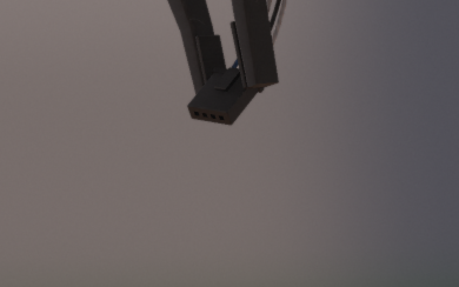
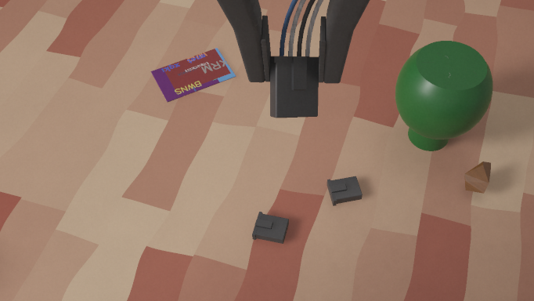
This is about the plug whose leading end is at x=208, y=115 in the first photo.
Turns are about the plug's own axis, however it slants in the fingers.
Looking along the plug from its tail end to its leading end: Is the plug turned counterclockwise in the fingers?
yes
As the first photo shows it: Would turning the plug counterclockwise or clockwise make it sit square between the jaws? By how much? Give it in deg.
counterclockwise, 26 deg
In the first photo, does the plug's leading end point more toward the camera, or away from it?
toward
